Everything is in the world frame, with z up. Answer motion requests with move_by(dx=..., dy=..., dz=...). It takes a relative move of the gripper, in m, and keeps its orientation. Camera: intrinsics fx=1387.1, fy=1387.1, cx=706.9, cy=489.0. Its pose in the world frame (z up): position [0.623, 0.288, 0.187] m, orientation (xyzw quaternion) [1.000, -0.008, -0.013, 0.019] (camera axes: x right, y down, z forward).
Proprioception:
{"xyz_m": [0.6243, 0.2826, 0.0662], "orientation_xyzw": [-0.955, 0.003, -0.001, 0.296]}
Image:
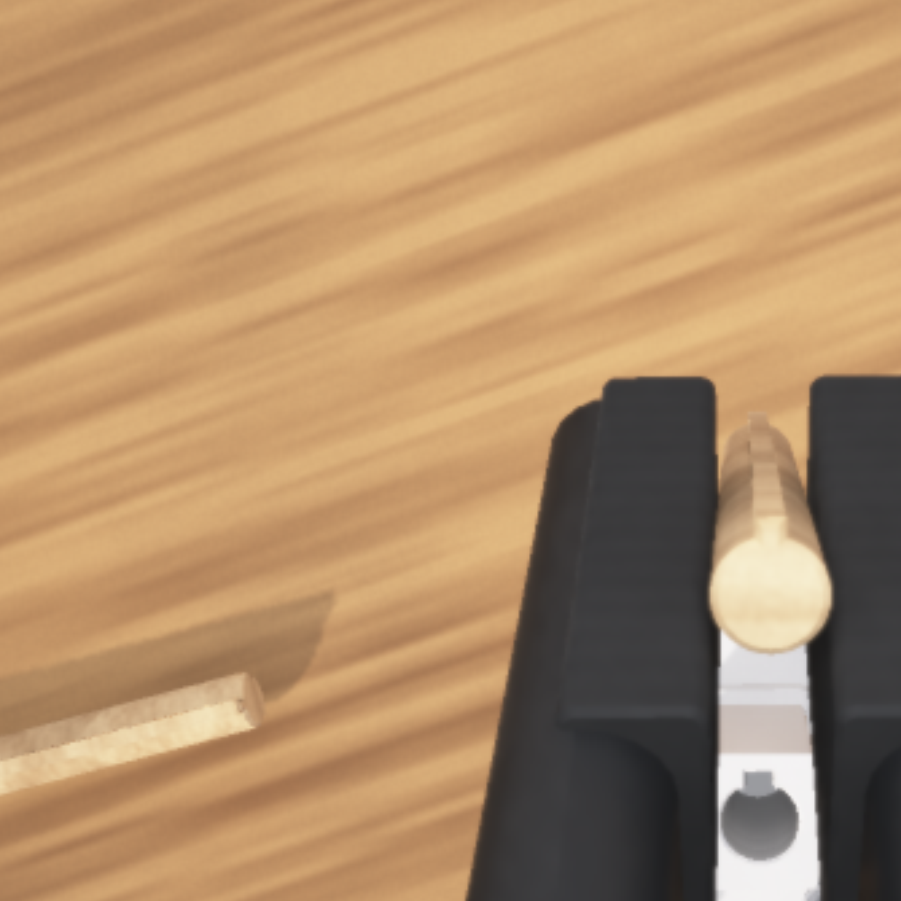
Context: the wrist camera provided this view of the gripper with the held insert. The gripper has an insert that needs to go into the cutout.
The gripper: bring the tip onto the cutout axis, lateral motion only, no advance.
move_by(dx=-0.0003, dy=-0.0403, dz=0.0000)

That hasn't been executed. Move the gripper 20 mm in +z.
move_by(dx=0.0000, dy=0.0000, dz=0.0200)
